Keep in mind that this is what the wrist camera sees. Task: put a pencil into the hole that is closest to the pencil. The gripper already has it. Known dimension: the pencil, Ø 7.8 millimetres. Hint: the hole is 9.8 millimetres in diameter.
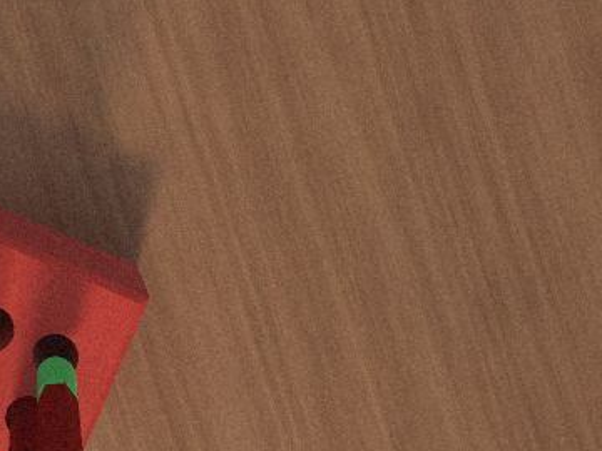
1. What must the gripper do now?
It's lined up and straight, so guide it straight in.
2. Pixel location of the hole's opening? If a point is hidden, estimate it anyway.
x=55, y=356
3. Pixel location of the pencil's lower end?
x=56, y=374
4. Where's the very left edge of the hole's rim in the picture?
x=31, y=357
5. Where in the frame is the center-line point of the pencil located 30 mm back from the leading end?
x=58, y=433
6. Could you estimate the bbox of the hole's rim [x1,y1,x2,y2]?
[31, 333, 78, 379]
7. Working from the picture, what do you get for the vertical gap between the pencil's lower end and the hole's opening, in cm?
0.89 cm
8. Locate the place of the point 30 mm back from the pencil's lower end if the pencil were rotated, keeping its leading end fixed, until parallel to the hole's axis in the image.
x=59, y=434
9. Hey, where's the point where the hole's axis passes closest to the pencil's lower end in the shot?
x=56, y=371
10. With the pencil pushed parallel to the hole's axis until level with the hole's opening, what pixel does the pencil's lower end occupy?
x=55, y=359
